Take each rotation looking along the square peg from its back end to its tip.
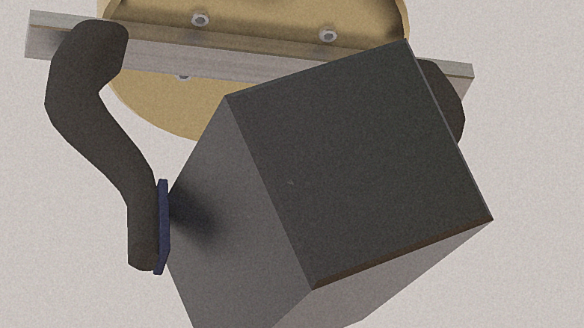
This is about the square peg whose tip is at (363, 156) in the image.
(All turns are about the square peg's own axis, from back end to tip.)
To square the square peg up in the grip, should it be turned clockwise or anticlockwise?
anticlockwise
